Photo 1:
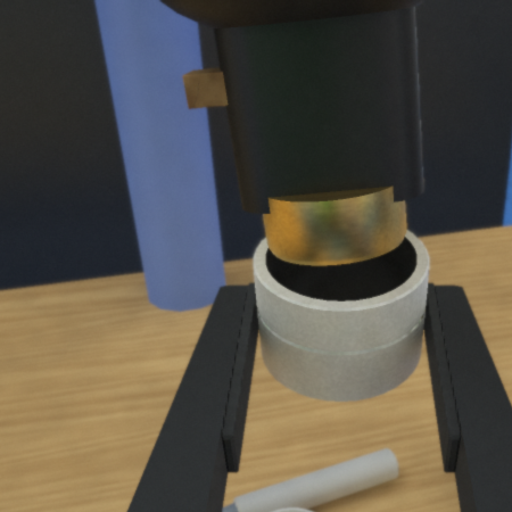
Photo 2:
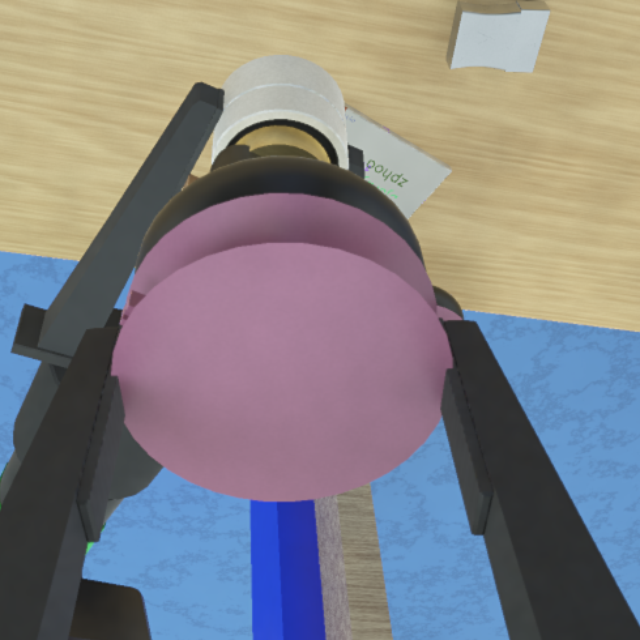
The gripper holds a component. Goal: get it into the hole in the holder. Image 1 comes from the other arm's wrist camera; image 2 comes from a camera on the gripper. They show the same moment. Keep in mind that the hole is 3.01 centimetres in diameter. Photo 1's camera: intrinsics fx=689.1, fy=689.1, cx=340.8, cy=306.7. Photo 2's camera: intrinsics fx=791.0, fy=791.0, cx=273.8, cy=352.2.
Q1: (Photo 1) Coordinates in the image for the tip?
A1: [337, 241]
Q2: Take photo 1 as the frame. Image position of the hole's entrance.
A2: [341, 255]
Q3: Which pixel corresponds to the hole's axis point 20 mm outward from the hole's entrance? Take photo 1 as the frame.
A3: [341, 162]
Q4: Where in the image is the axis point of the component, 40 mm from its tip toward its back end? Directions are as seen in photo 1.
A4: [314, 20]
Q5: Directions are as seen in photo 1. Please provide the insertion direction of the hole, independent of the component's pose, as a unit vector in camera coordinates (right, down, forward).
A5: [0.00, 0.79, 0.61]
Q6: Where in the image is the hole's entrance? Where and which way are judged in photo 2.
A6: [279, 168]
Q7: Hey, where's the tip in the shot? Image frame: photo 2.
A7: [277, 175]
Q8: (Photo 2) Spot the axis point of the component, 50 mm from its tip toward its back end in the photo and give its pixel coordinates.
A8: [279, 286]
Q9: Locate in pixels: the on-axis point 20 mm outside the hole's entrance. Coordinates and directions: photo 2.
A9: [279, 223]
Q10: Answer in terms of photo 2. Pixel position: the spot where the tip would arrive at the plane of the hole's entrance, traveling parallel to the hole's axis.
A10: [277, 166]
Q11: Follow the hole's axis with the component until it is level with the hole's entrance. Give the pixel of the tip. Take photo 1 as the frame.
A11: [337, 255]
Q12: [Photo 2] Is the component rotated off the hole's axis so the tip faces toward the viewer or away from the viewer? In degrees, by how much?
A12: away, 14°
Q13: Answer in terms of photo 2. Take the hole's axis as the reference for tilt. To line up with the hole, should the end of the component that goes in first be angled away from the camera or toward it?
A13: toward
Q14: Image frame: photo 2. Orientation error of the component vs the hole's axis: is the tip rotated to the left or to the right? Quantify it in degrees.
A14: left, 1°
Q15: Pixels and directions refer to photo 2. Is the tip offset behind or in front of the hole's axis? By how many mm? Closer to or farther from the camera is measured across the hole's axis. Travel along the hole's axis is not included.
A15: in front, 0.5 mm
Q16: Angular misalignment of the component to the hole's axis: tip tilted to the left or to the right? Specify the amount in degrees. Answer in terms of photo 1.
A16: right, 6°
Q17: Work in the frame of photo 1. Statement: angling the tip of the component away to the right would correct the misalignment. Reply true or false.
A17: false
